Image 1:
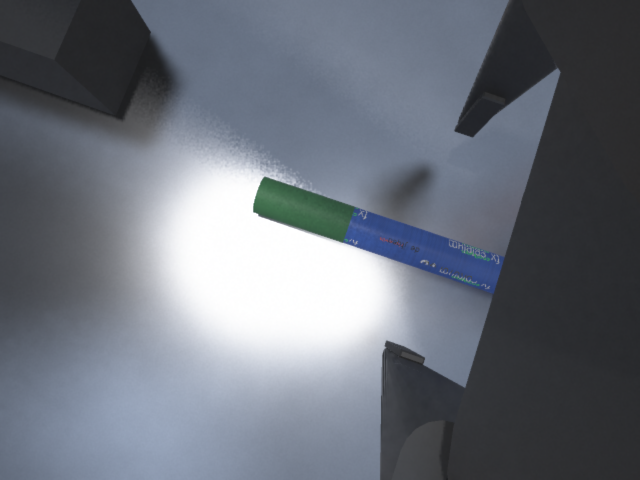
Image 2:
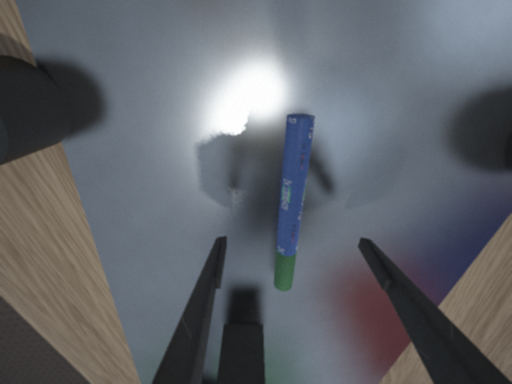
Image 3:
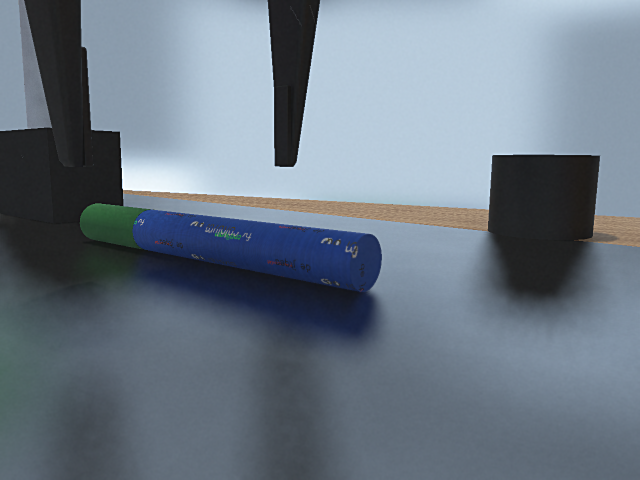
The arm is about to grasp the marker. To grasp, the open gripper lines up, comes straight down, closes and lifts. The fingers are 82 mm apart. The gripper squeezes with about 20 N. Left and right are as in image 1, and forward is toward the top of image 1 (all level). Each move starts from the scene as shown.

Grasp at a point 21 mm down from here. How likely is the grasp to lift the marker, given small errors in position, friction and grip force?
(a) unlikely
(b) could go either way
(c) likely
b

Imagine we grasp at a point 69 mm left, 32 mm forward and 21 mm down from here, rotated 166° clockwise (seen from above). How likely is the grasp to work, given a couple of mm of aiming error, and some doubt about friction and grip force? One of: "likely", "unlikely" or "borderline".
unlikely

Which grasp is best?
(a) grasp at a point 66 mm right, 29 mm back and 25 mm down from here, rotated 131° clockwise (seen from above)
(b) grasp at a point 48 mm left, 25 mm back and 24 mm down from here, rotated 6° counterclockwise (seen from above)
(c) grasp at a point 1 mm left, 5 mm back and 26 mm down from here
(c)
